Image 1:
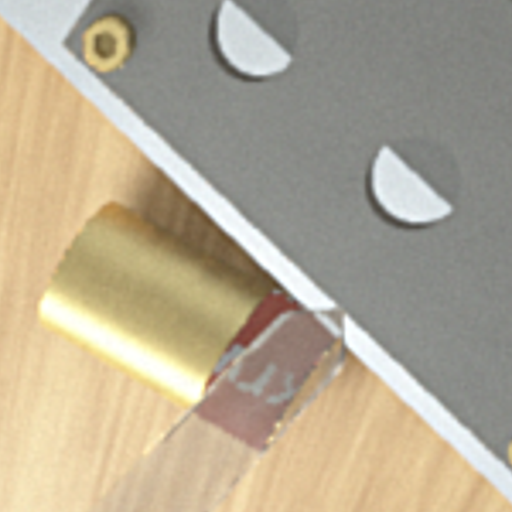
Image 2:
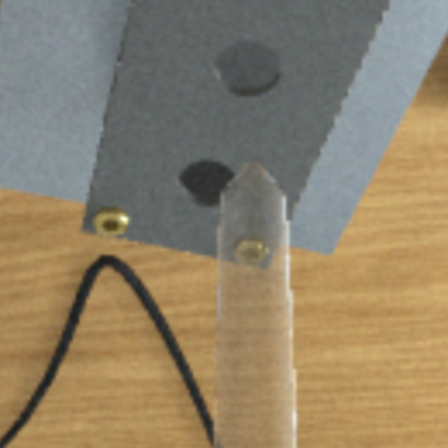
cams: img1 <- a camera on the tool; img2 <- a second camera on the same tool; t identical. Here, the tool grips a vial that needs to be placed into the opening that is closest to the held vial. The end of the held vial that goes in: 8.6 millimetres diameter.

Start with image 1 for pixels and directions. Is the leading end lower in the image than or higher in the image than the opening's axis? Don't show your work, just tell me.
Lower
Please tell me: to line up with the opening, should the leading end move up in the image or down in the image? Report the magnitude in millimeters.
1.0 mm up
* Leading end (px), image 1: (334, 317)
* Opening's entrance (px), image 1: (412, 184)
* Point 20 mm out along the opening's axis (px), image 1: (347, 251)
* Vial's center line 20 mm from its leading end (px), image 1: (255, 401)
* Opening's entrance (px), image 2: (248, 69)
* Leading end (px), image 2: (252, 166)
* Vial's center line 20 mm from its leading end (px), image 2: (253, 267)
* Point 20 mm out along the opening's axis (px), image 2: (249, 137)
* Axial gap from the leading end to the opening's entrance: 32.2 mm
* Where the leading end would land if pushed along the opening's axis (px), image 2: (250, 49)
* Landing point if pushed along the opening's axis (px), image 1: (440, 202)
